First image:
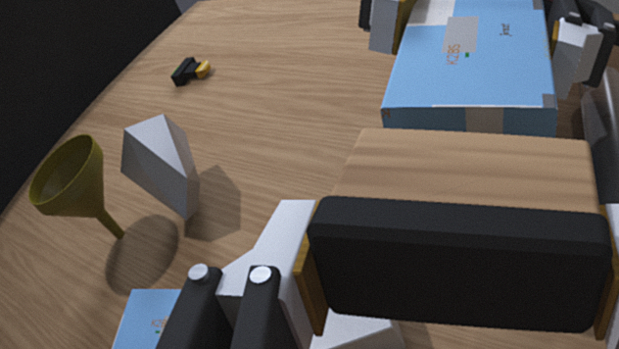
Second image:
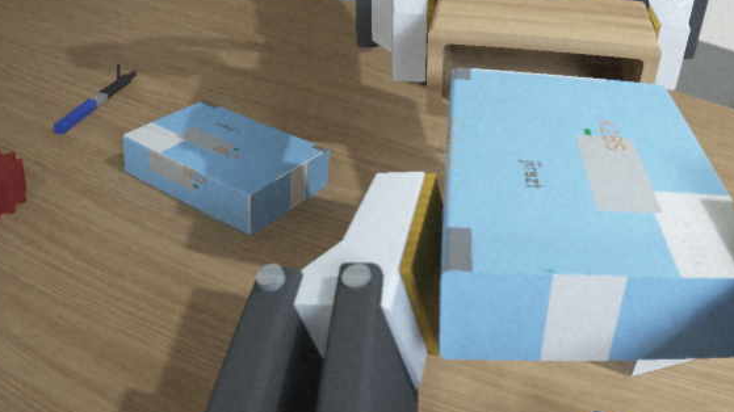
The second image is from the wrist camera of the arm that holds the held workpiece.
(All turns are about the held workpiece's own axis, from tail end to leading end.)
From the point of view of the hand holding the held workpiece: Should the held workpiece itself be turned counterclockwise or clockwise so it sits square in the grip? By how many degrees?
counterclockwise, 11 deg
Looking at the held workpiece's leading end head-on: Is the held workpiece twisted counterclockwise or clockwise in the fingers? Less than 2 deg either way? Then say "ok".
counterclockwise
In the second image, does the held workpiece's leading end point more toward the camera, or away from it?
away
